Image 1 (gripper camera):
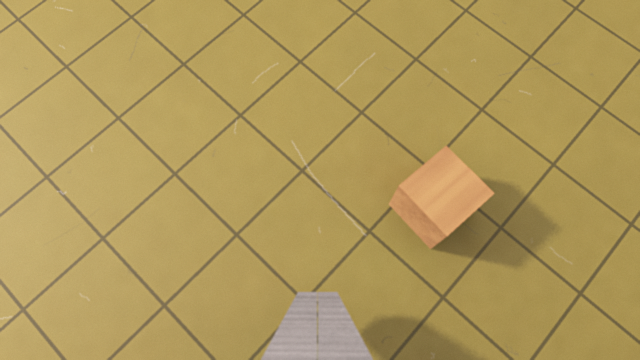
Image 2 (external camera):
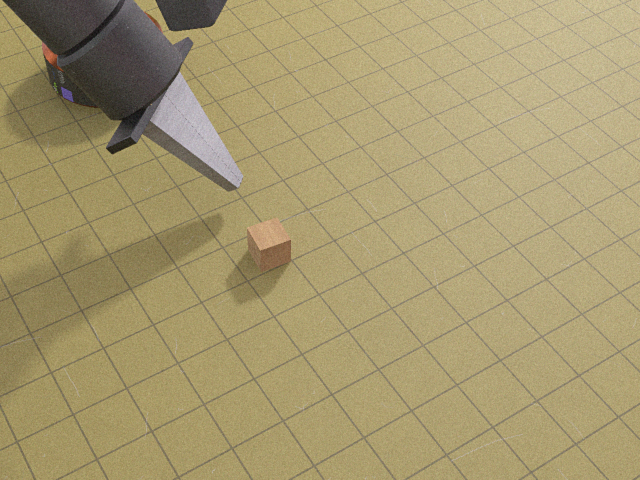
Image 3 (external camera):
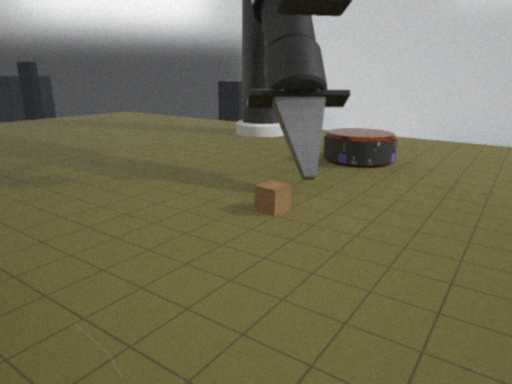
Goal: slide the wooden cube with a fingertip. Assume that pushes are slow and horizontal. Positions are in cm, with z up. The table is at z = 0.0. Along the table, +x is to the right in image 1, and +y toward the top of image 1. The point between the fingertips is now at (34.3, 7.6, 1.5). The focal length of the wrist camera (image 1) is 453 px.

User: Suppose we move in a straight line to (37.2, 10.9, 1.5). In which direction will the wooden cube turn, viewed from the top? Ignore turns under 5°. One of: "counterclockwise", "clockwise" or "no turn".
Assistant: clockwise
